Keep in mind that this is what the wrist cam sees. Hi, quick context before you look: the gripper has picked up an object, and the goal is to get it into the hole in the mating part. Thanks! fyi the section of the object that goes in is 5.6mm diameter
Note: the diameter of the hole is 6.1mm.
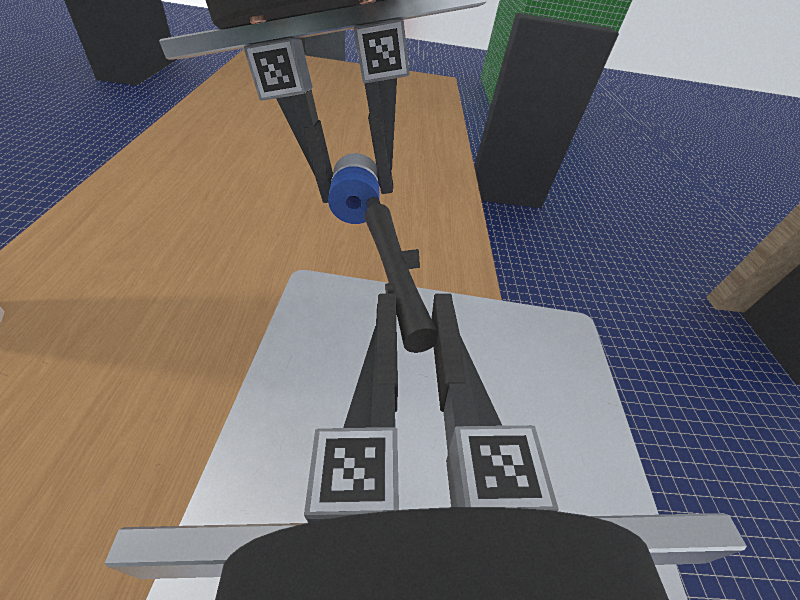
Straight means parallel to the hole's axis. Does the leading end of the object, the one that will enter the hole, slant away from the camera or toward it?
away
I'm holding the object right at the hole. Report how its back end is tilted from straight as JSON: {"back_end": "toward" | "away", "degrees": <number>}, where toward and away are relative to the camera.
{"back_end": "toward", "degrees": 2}
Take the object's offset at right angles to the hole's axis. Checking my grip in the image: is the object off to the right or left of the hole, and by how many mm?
Right, 8 mm
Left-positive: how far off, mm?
-8 mm
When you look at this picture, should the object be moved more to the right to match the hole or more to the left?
left
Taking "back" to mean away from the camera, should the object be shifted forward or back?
back
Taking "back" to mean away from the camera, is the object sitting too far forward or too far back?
too far forward
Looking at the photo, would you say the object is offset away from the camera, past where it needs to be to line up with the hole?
No
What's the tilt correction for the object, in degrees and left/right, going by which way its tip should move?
12° right
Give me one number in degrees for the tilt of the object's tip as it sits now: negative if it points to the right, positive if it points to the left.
+12°
